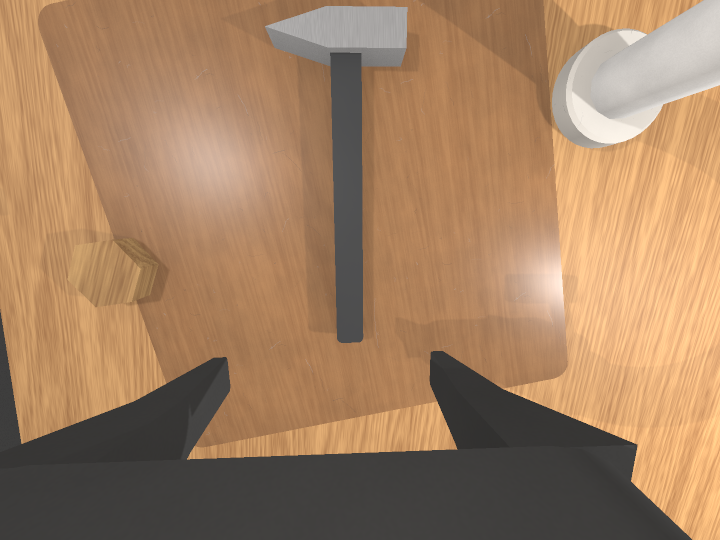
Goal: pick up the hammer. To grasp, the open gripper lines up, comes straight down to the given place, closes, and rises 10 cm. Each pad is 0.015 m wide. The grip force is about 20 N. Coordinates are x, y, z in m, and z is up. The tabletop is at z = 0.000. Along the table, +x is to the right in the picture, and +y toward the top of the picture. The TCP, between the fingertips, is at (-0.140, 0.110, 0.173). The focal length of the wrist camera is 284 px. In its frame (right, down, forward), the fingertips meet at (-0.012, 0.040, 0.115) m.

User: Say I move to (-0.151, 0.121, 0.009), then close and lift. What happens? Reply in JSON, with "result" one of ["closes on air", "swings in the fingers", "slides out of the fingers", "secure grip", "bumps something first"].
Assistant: {"result": "swings in the fingers"}

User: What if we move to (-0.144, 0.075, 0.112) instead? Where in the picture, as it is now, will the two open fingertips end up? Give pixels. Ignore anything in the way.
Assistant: (268, 371) and (395, 368)

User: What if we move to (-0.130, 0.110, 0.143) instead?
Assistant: (274, 340) and (433, 336)

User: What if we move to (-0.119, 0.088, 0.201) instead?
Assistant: (263, 482) and (511, 472)

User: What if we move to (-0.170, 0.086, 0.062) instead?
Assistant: (253, 326) and (354, 323)
